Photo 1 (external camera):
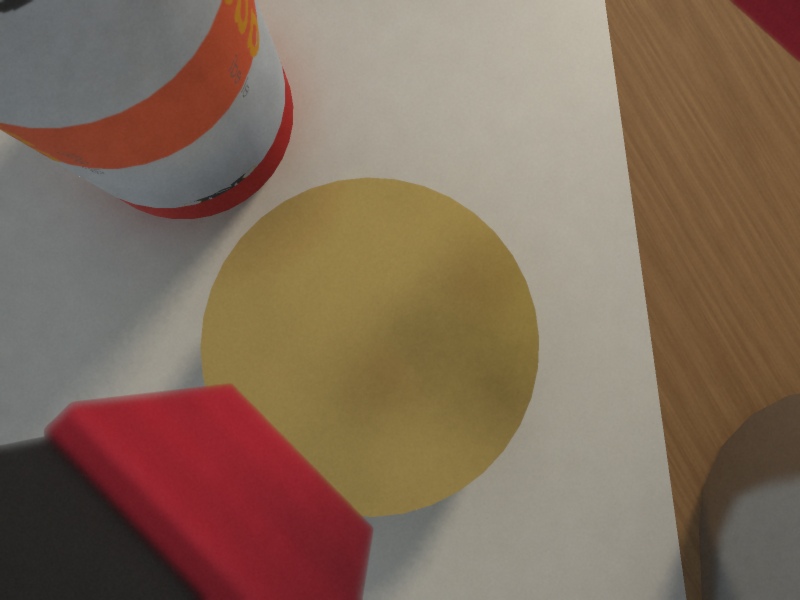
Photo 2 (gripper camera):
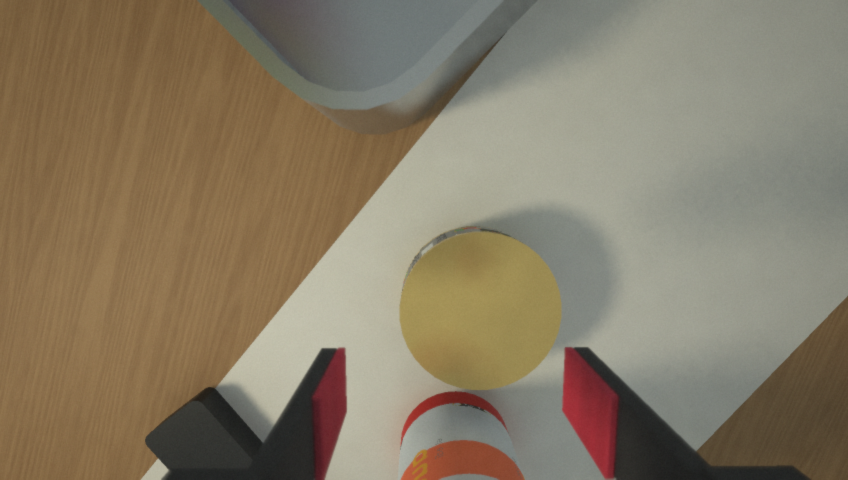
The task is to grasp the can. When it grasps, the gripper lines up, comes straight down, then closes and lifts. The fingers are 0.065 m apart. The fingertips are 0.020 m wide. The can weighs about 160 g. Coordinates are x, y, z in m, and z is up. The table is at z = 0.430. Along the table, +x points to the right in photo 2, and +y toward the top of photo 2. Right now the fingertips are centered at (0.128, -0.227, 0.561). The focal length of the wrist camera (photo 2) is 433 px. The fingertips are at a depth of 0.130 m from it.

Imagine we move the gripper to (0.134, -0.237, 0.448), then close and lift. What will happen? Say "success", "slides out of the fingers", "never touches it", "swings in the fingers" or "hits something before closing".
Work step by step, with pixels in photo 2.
Open fingertips: (393, 308) and (509, 307)
Their height above the table: 0.018 m
Way in: a finger hits the can at (519, 298).
Answer: hits something before closing
